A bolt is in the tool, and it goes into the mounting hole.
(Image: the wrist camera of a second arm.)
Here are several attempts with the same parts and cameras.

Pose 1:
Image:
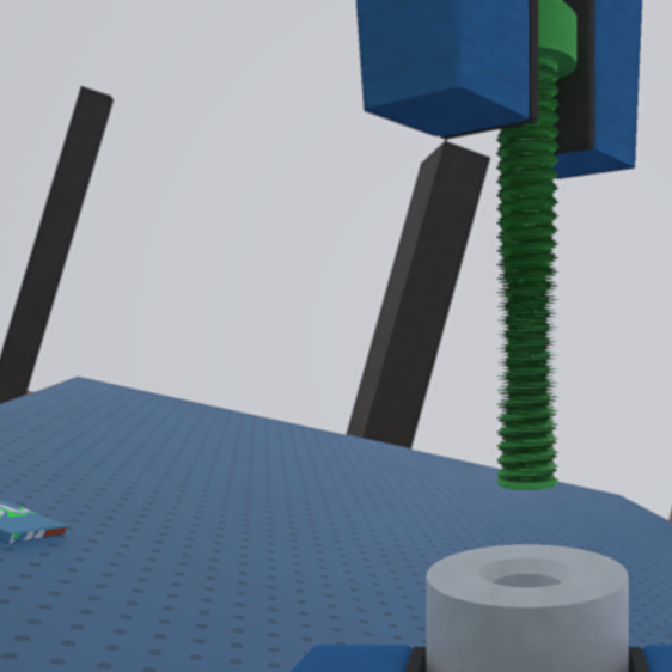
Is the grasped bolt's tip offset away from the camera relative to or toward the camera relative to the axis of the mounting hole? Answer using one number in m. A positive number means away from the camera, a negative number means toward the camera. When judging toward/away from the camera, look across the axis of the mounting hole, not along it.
0.0000
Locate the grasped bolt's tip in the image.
(527, 484)
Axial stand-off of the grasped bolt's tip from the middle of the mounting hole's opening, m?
0.0082 m

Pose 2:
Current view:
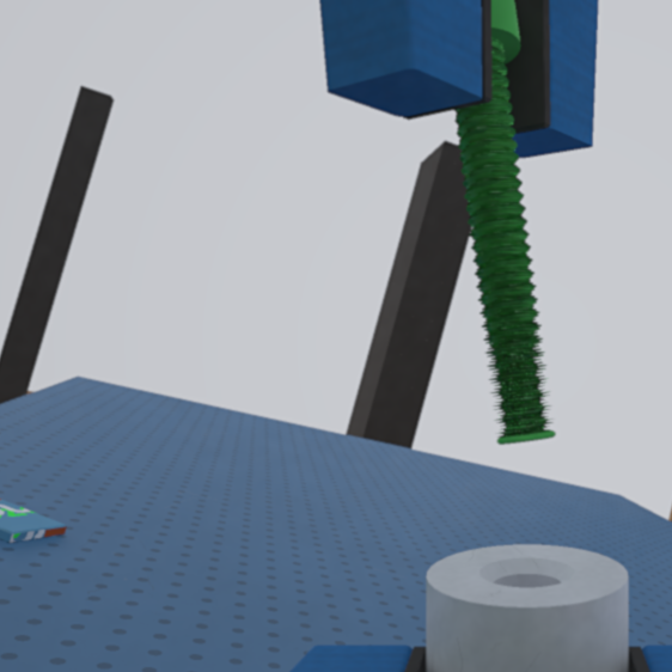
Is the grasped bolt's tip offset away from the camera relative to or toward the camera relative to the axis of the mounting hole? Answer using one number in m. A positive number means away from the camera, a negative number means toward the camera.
0.0016
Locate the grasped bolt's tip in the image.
(526, 440)
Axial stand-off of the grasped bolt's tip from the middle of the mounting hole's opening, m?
0.0122 m

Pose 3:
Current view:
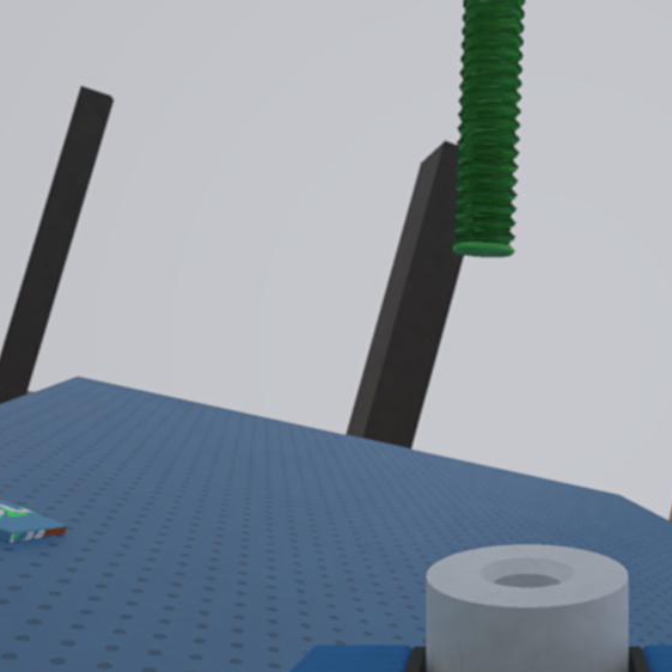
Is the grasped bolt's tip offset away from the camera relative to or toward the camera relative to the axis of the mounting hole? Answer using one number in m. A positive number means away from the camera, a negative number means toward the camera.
-0.0005
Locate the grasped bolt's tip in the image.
(483, 253)
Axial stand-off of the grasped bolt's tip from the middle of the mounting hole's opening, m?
0.0300 m

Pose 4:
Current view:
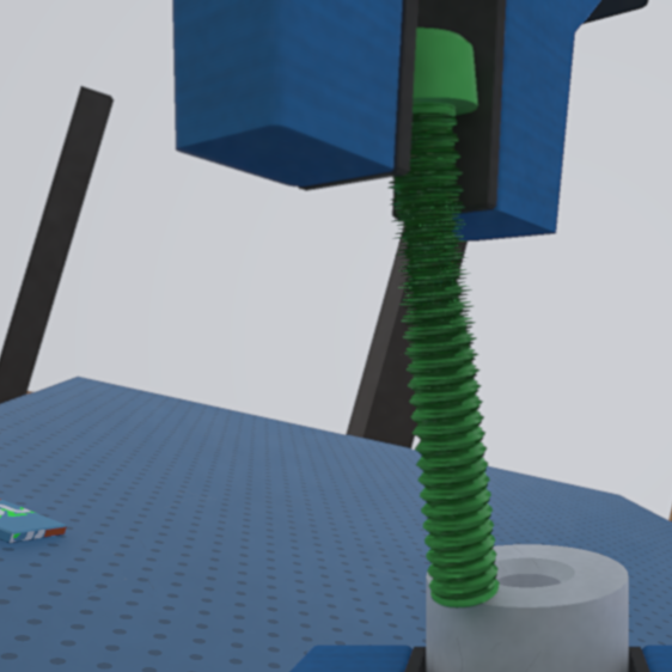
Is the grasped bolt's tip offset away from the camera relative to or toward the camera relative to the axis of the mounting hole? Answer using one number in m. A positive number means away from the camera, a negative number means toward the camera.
-0.0074
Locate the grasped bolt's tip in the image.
(465, 593)
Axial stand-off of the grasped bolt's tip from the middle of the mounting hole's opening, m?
0.0005 m

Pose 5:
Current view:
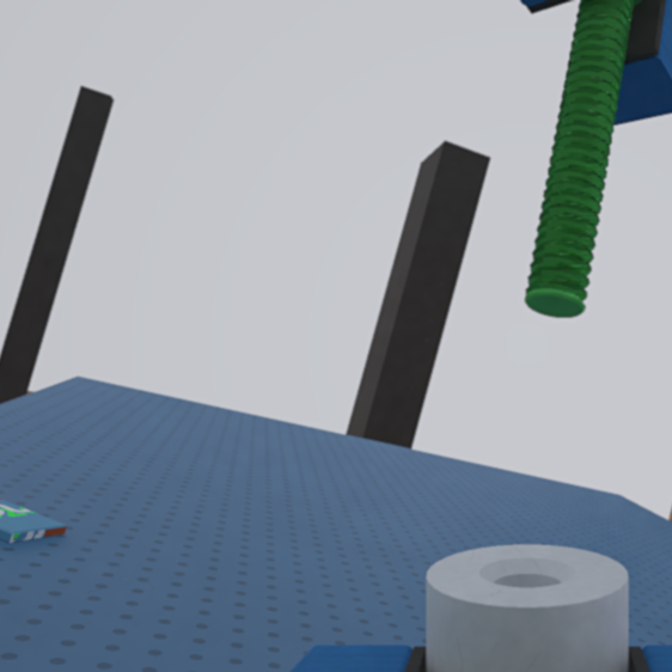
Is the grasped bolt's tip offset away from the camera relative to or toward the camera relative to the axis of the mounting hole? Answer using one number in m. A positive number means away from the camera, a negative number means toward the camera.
-0.0009
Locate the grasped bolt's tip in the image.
(554, 307)
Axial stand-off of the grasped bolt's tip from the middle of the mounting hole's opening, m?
0.0250 m

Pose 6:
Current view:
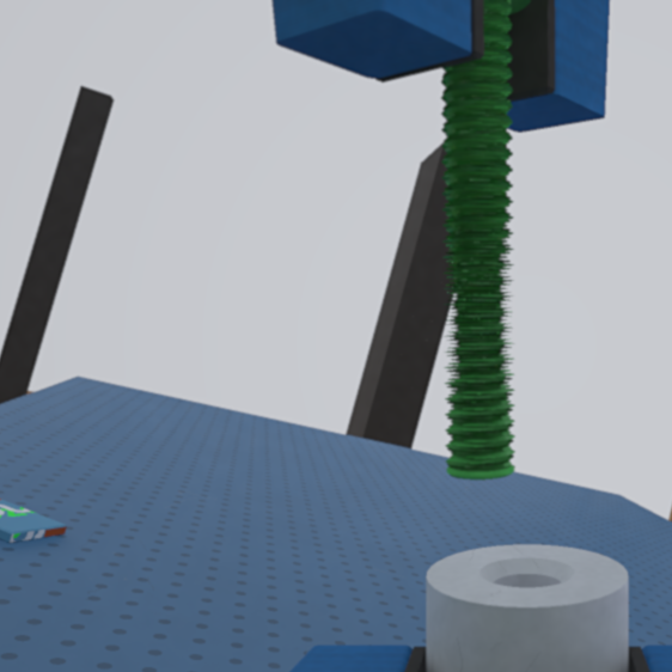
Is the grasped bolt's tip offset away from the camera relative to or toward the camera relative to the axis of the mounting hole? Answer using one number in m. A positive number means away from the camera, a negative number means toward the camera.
-0.0074
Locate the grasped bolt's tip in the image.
(480, 473)
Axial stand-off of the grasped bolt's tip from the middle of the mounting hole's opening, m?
0.0107 m

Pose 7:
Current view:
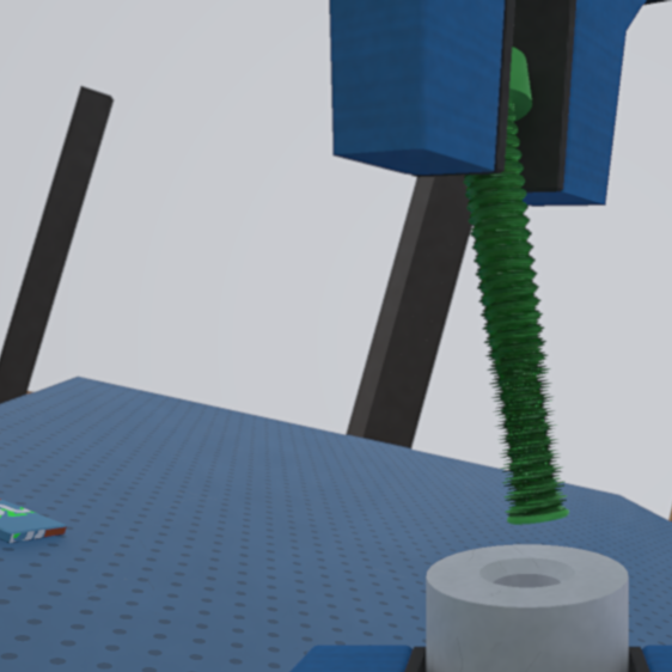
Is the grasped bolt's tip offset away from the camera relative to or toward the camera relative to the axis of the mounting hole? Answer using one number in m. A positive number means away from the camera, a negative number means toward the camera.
-0.0022
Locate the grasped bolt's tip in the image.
(538, 519)
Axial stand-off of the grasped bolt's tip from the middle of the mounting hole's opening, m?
0.0055 m

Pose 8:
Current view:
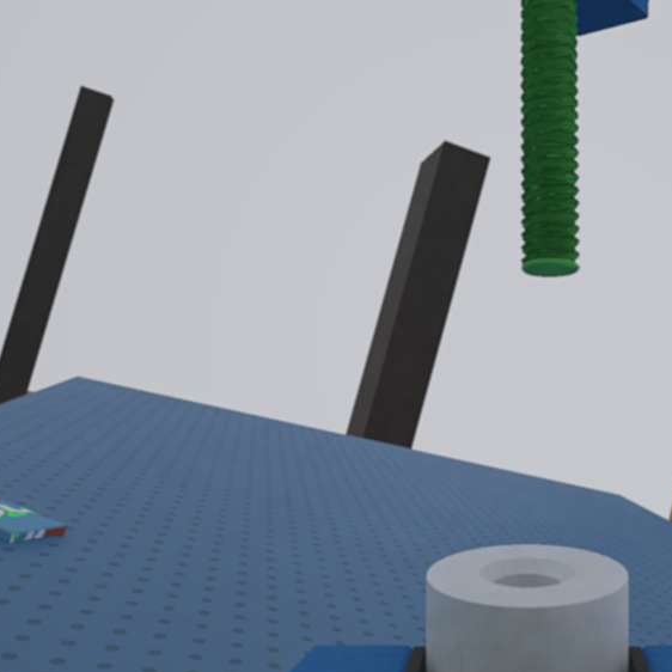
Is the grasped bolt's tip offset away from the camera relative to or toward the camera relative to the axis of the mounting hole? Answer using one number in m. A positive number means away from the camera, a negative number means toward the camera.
0.0035
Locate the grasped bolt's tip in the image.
(550, 271)
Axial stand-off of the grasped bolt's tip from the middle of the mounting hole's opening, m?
0.0288 m
